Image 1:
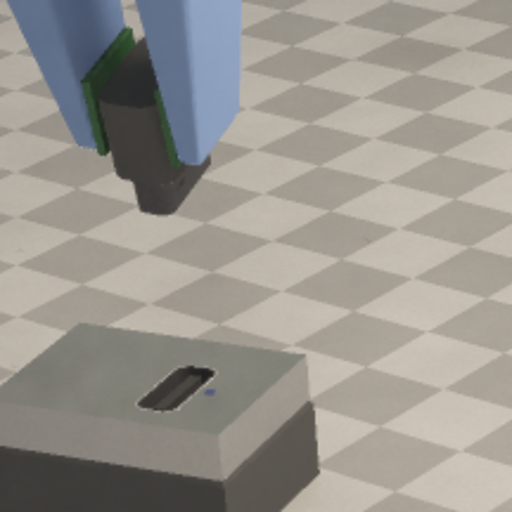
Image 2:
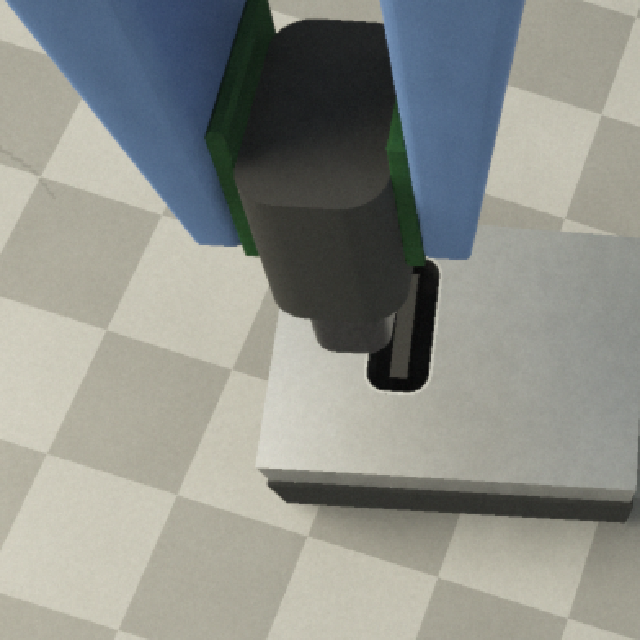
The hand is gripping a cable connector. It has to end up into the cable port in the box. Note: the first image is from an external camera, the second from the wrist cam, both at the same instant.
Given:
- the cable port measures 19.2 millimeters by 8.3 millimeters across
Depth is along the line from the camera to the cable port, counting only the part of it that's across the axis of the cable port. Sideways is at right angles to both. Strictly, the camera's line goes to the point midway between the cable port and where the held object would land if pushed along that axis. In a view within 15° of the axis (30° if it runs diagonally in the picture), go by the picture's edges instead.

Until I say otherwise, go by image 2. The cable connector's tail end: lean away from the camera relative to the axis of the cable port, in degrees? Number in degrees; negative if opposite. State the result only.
15
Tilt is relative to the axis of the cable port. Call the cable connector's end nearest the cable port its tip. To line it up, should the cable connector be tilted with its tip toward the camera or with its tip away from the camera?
Tilt it 15° with its tip away from the camera.
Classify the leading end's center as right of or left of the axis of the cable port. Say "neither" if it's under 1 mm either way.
Left
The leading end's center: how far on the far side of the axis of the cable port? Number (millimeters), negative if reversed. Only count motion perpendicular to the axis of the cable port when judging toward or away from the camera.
-6.7
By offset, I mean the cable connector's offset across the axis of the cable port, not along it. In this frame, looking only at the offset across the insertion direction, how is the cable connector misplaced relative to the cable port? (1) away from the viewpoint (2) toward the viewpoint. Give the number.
2
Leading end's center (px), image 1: (175, 185)
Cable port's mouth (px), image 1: (176, 388)
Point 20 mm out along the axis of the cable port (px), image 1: (167, 290)
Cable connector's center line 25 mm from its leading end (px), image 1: (150, 74)
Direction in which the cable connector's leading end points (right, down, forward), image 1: [0.12, 0.77, 0.63]
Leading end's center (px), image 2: (364, 278)
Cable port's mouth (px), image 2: (403, 323)
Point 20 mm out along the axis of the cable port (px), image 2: (387, 272)
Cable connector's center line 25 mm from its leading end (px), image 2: (328, 114)
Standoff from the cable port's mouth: 37.9 mm
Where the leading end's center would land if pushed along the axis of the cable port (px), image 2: (400, 374)
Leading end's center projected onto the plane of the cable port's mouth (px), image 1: (193, 372)
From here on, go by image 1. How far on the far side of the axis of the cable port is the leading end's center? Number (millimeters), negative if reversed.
6.3
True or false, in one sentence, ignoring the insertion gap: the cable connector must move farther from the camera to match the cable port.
False, it must not move farther from the camera.
